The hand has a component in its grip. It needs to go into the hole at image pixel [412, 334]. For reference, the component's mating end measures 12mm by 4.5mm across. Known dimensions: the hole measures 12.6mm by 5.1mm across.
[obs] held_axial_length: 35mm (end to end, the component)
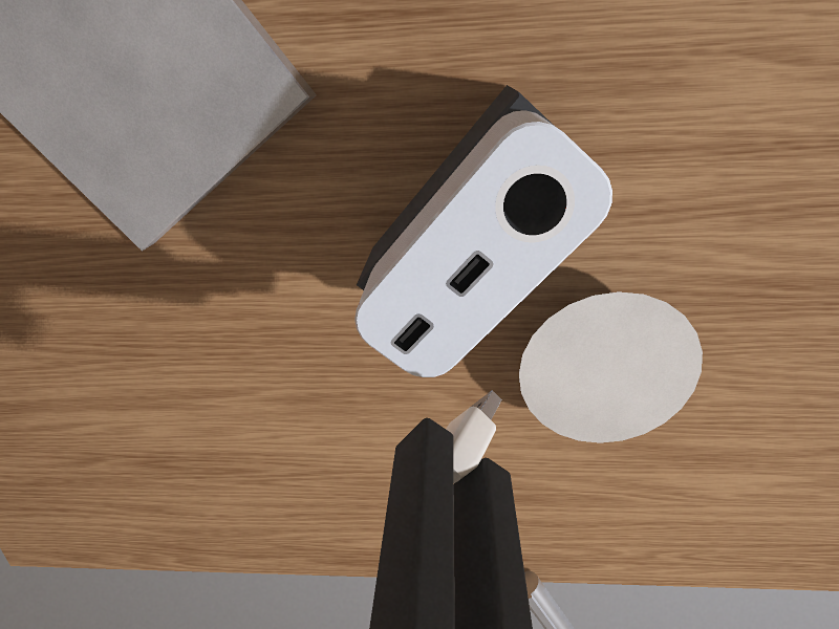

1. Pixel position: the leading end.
(485, 403)
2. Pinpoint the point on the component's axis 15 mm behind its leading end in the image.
(469, 431)
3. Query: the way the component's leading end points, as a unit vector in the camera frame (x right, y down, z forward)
[0.42, -0.42, 0.80]
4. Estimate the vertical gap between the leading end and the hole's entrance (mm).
3.5
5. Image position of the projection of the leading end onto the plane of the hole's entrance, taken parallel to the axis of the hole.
(484, 397)
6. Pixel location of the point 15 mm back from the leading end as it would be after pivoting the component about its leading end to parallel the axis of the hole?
(487, 433)
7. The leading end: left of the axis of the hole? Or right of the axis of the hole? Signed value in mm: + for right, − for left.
23.8
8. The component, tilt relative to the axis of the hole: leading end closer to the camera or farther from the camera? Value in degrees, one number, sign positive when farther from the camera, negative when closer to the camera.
-1.3
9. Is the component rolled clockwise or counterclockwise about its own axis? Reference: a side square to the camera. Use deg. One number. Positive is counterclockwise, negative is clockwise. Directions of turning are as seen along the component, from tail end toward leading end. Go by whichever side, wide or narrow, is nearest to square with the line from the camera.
-17.9
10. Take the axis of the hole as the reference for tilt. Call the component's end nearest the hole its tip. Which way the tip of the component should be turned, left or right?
It should be turned to the left.
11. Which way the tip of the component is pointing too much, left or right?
It points too much to the right.
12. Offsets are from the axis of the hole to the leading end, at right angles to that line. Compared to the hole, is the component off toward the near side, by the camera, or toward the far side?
Toward the far side, 22.9 mm.
